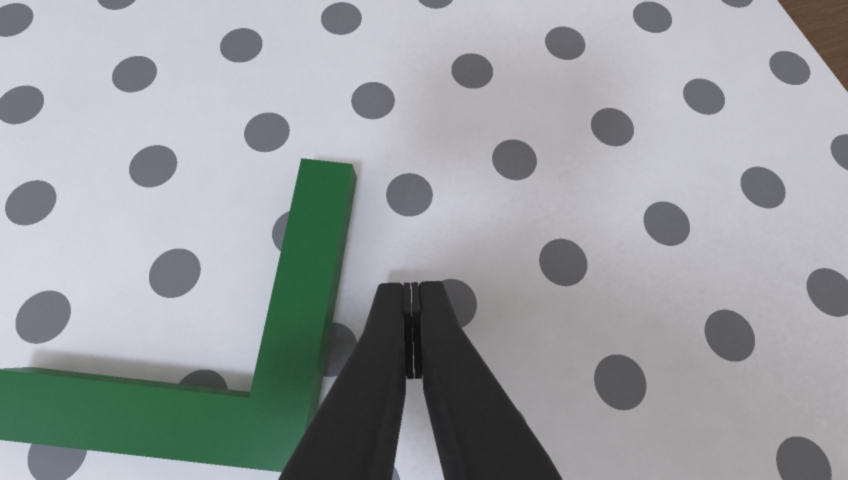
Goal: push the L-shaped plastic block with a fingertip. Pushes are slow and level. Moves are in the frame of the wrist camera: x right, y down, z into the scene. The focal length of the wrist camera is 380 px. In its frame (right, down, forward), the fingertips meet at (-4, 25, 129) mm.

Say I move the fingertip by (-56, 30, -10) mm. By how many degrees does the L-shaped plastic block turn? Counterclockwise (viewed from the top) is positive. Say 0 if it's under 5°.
-9

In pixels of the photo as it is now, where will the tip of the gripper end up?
(231, 413)

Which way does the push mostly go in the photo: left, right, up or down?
left

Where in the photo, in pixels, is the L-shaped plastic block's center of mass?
(229, 347)

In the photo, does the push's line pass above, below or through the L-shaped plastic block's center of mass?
Below it

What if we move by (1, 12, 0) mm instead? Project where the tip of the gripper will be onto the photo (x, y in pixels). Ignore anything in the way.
(414, 347)
